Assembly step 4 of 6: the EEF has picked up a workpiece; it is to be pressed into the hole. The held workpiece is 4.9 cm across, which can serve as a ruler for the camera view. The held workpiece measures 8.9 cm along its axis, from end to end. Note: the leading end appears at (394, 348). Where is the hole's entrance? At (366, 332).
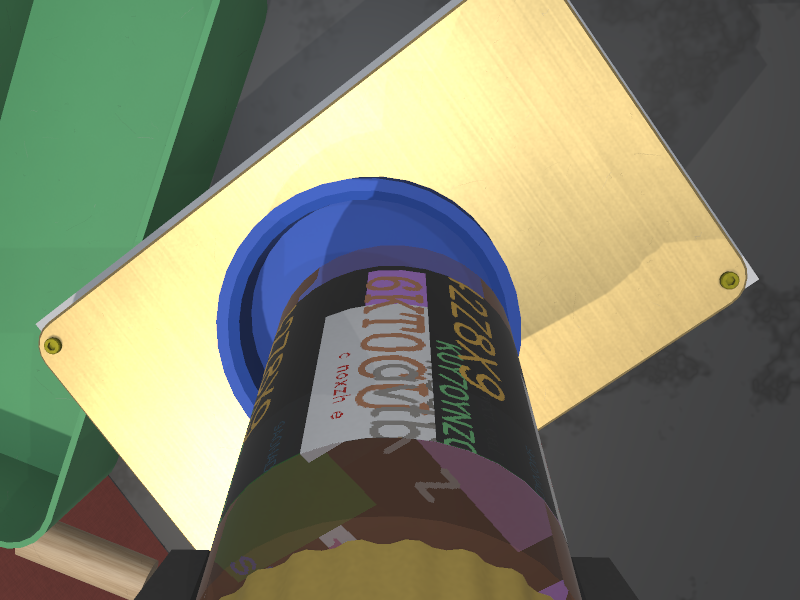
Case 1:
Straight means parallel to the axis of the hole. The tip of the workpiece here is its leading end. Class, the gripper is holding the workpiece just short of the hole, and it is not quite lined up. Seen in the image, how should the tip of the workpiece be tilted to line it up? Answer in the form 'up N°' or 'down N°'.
down 17.0°
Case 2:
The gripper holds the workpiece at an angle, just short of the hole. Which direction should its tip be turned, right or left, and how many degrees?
Right, 3.2 degrees
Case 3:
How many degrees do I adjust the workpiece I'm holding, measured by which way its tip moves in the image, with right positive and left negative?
3.2°
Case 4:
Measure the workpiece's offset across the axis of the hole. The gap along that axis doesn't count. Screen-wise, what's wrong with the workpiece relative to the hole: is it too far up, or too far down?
It's too far down on the screen.
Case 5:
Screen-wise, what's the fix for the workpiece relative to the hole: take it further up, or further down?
Take it further up on the screen.
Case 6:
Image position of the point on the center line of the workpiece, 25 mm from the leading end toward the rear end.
(392, 420)
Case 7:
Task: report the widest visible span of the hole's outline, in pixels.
264
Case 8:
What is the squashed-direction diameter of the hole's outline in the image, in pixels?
255
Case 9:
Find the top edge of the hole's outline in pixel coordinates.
(365, 200)
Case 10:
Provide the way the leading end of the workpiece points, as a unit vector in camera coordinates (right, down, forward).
[0.01, -0.45, 0.89]
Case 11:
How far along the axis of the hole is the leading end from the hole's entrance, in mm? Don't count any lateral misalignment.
Unclear from nearly end-on: about 0 to 14 mm. A look from the side would settle it.
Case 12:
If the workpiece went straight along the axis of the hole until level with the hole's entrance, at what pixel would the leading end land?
(396, 341)
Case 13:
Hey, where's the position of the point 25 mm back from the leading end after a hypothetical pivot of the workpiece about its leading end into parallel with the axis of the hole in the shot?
(384, 383)
